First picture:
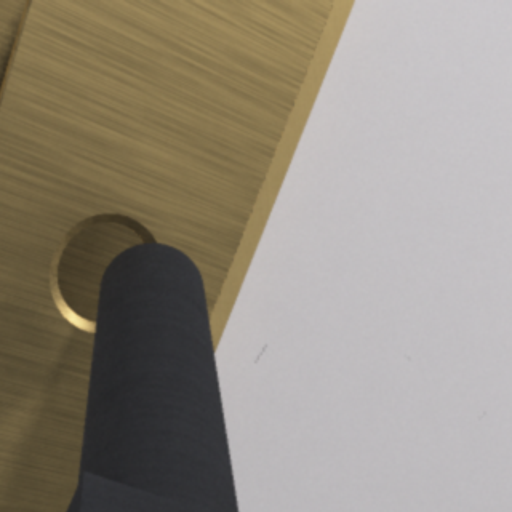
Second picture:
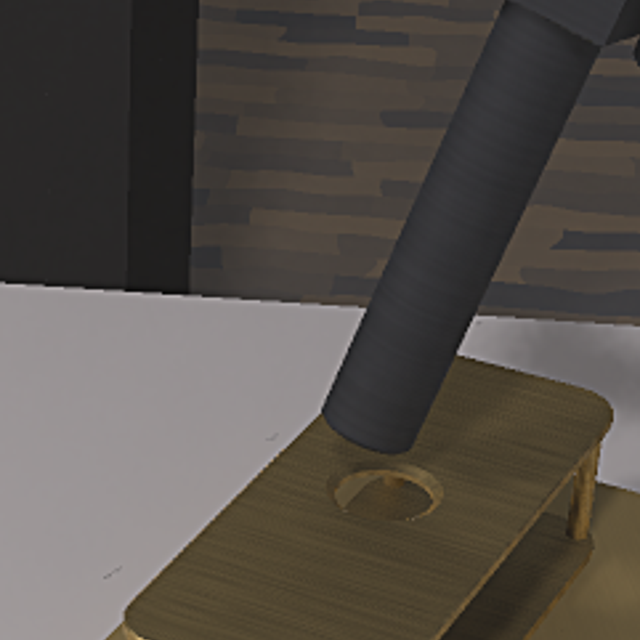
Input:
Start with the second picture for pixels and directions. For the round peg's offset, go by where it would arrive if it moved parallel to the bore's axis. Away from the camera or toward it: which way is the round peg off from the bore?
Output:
away
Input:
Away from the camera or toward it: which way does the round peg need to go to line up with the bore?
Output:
toward
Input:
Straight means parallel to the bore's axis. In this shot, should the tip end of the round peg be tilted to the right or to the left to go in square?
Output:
It should be tilted to the right.
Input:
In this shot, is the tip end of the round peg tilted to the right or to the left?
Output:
It's tilted to the left.
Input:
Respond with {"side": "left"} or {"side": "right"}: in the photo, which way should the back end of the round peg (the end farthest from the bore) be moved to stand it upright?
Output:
{"side": "left"}
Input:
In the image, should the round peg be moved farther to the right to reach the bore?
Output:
Yes
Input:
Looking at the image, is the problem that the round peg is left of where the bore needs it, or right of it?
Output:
It's left of it.
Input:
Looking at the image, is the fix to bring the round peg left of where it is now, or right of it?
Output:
The fix is to bring it right.
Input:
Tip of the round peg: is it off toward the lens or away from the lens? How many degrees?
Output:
Toward the lens, 9°
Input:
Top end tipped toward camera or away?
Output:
away
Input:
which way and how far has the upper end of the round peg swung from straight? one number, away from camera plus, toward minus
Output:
+9°
